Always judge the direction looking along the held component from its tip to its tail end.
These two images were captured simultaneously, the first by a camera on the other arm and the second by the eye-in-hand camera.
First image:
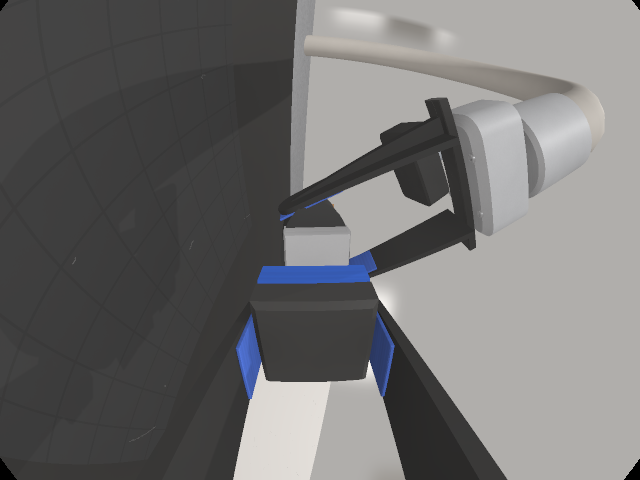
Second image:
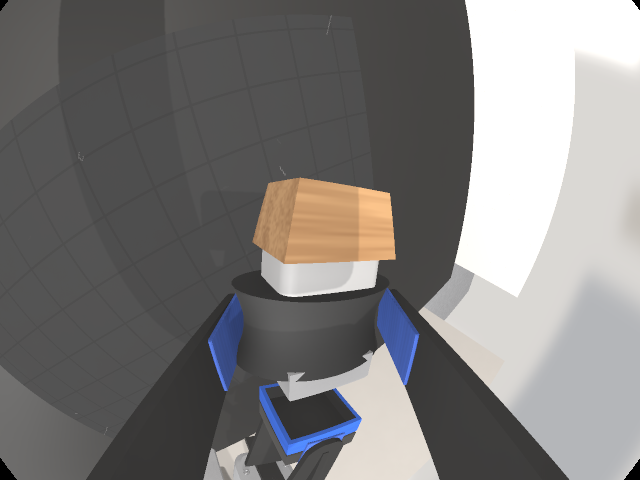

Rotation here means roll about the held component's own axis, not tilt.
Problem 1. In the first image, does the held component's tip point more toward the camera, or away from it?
toward

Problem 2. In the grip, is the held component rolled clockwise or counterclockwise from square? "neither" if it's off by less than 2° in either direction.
clockwise

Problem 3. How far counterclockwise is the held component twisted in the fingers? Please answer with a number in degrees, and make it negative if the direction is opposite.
-27
